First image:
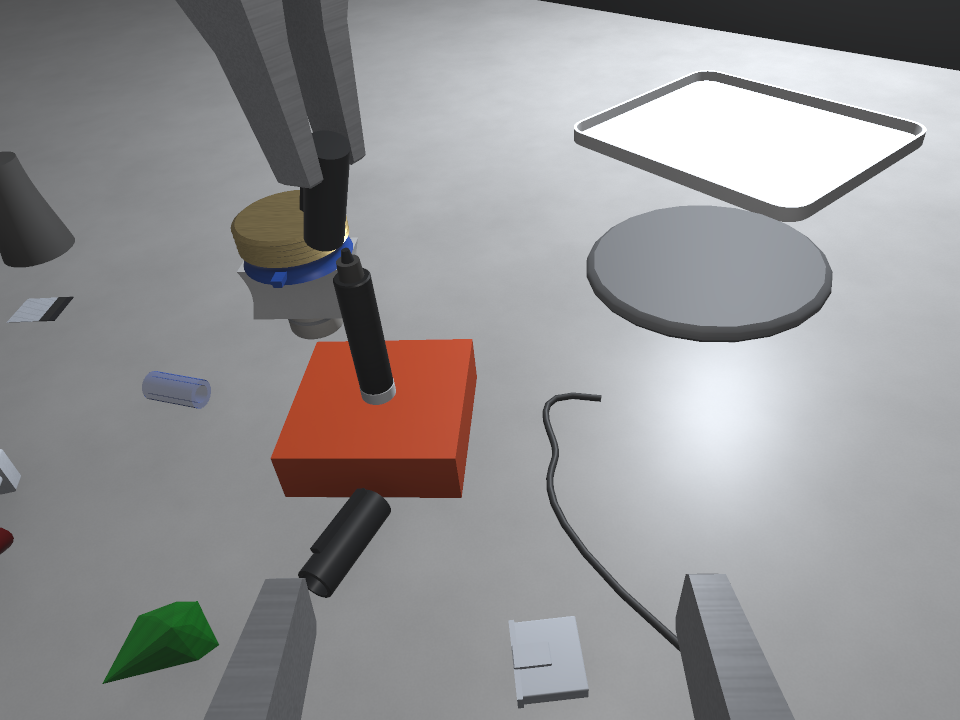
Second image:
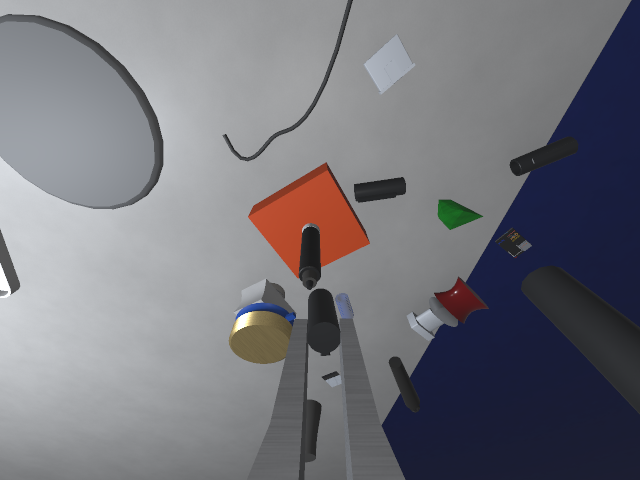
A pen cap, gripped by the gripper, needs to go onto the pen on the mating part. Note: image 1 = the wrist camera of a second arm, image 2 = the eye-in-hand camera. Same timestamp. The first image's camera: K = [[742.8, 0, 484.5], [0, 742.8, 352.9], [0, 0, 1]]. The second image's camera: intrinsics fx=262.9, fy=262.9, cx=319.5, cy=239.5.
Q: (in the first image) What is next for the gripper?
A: Tilt the pen cap's rear end 12° left and 17° to the far side, pivoting on its leading end. Shift the pen cap 6.7 mm right and 2.6 mm to the far side. Then guide it straight on.
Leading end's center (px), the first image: [324, 237]
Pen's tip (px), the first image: [345, 249]
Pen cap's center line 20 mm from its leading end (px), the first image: [325, 196]
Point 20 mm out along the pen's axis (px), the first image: [334, 203]
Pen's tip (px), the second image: [309, 288]
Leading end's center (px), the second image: [320, 300]
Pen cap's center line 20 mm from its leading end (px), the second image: [322, 315]
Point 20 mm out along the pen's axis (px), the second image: [308, 311]
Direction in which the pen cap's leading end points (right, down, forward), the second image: [-0.04, -0.17, 0.98]
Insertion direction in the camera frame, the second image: [-0.02, -0.51, 0.86]
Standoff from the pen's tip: 8.4 mm
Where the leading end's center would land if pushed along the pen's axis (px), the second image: [320, 290]
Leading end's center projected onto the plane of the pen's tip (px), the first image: [328, 256]

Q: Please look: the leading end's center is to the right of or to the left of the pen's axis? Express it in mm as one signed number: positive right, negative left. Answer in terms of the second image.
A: 6.8

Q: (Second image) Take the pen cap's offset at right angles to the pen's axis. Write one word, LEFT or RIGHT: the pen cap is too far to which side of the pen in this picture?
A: RIGHT
